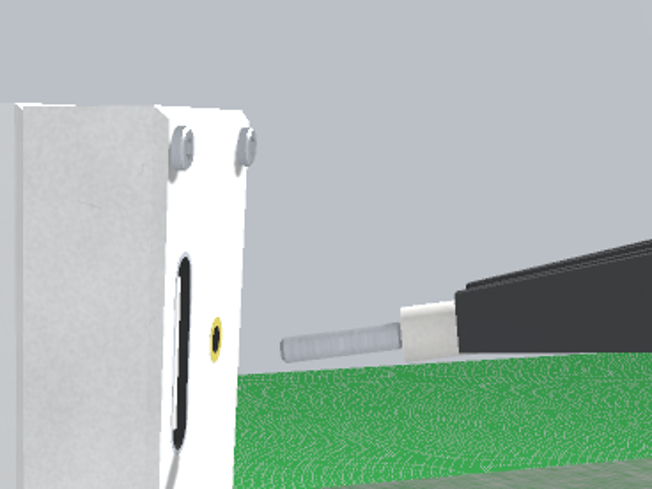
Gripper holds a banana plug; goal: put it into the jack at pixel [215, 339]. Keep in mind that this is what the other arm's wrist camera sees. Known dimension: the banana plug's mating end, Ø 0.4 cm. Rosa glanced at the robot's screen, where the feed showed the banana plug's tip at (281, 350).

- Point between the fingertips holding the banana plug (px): (464, 316)
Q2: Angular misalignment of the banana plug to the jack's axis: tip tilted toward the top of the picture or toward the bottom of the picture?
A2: Down
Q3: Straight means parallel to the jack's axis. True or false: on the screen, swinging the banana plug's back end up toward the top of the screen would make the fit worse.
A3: True
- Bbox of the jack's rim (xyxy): [212, 325, 219, 353]
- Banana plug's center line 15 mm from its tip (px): (382, 337)
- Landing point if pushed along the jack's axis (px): (203, 346)
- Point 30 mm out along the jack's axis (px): (408, 349)
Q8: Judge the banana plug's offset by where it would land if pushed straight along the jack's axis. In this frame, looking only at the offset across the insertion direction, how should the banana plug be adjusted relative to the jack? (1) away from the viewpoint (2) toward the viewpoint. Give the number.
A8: 1
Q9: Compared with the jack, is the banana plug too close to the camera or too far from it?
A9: Too close
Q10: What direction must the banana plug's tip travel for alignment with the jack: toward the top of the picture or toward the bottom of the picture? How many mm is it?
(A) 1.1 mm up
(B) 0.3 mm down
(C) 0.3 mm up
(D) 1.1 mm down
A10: A
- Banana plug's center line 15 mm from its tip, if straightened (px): (381, 355)
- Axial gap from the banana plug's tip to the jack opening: 12.2 mm
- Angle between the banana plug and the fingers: 5°
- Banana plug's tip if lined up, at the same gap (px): (291, 343)
